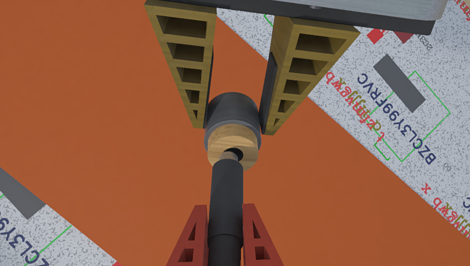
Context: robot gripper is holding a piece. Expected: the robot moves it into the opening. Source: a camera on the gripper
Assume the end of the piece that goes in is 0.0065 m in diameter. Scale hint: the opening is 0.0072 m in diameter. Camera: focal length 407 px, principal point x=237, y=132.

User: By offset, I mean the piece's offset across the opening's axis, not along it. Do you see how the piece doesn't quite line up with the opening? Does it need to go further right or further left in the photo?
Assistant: It needs to go further right.

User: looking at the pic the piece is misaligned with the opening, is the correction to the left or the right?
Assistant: to the right

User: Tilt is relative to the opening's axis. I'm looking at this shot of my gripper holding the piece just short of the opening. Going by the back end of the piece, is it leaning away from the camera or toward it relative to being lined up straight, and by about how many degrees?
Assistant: Away from the camera, 3°

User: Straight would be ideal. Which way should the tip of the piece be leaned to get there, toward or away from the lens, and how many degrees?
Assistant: Away from the lens, 3°

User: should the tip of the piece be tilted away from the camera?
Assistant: yes

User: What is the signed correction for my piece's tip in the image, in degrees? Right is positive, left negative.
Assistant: -2°

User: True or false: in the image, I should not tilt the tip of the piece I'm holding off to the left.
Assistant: False

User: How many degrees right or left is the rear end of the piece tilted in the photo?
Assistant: 2° left.
